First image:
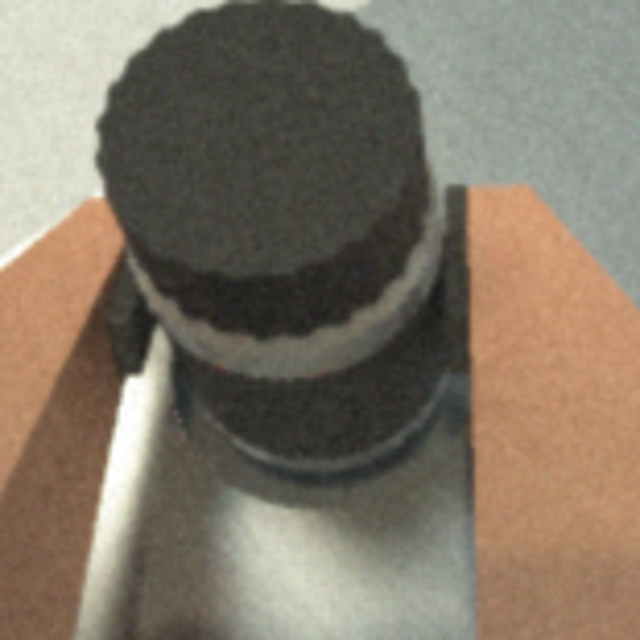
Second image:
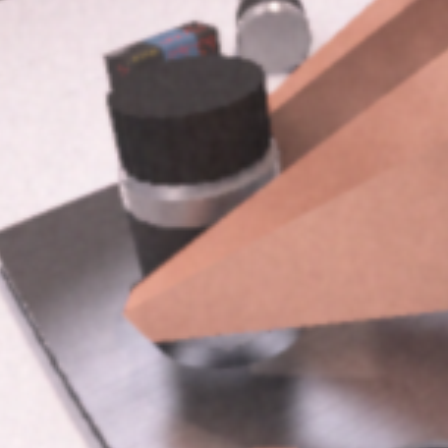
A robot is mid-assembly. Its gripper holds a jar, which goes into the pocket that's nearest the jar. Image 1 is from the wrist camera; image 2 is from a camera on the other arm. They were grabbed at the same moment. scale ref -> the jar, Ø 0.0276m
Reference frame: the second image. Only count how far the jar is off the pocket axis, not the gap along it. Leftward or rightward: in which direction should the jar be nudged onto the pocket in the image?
Rightward
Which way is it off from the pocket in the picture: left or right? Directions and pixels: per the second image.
Left
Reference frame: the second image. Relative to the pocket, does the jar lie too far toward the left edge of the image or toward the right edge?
It lies too far toward the left edge.
